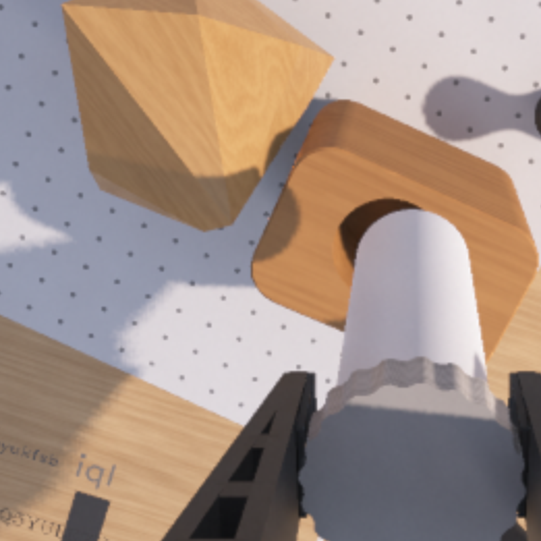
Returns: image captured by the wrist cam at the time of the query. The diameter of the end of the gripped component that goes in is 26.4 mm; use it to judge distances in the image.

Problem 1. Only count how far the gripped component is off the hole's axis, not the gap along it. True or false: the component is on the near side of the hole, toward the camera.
True
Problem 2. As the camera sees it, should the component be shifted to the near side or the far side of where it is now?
the far side
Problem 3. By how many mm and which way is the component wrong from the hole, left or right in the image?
6 mm right
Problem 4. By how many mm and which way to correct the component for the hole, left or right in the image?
6 mm left
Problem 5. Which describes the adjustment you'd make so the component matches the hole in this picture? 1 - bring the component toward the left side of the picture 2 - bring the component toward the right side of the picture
1
